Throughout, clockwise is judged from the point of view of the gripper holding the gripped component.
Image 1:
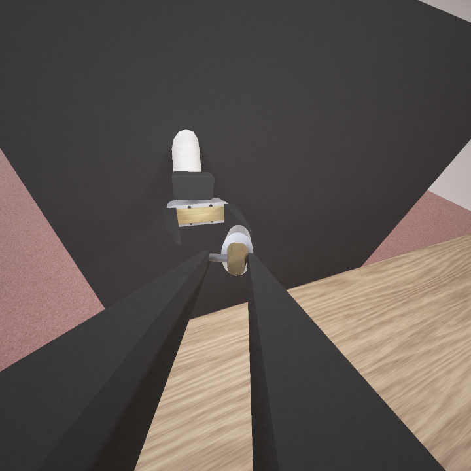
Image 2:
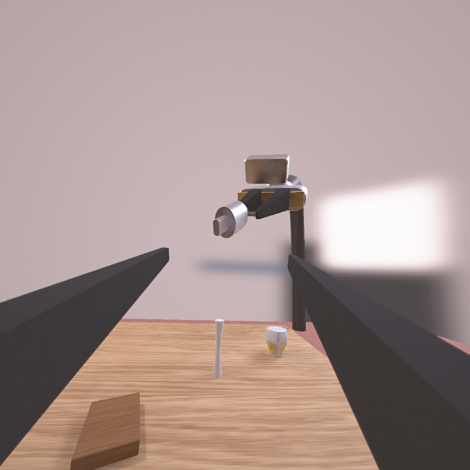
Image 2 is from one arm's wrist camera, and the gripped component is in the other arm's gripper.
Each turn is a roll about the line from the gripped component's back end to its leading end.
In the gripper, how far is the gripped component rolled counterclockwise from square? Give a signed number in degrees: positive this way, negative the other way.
0
